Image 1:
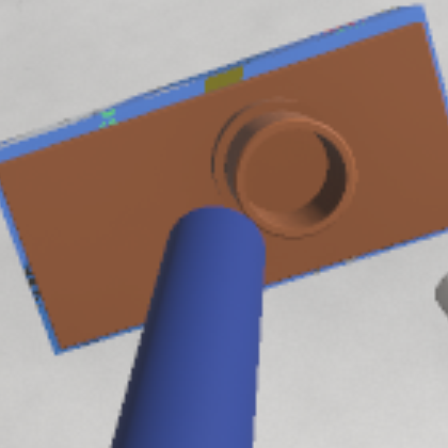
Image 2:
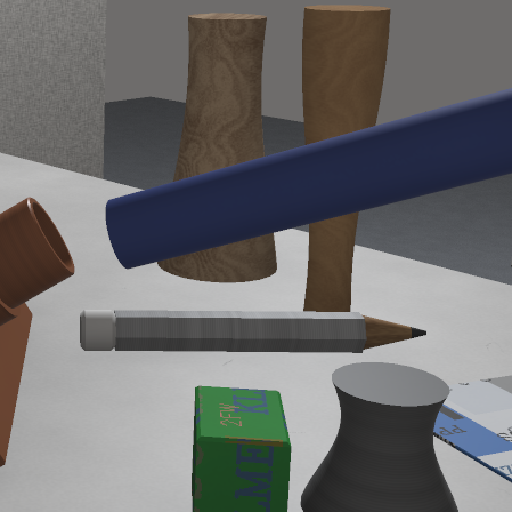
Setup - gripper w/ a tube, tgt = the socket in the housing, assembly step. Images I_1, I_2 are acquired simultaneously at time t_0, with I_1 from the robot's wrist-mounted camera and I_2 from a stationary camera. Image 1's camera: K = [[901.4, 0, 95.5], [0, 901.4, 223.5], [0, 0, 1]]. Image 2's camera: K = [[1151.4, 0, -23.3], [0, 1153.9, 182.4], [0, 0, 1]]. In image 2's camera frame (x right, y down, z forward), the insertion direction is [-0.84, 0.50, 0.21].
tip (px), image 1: [215, 250]
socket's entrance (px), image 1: [295, 179]
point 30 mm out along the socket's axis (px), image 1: [333, 212]
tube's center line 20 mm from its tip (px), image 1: [203, 319]
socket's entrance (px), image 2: [52, 235]
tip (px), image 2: [119, 234]
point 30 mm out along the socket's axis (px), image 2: [164, 170]
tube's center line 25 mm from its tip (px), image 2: [231, 204]
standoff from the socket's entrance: 16 mm
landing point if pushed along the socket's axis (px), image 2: [57, 269]
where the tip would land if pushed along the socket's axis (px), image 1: [207, 229]
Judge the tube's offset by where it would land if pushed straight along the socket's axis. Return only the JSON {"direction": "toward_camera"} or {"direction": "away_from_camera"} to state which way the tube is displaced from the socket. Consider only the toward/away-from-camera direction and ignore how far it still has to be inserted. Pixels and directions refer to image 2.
{"direction": "toward_camera"}
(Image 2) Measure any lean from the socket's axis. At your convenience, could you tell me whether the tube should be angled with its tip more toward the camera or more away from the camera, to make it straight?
Toward
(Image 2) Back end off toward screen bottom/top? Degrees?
Toward screen bottom, 14°
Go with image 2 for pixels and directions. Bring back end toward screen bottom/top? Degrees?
Toward screen top, 14°
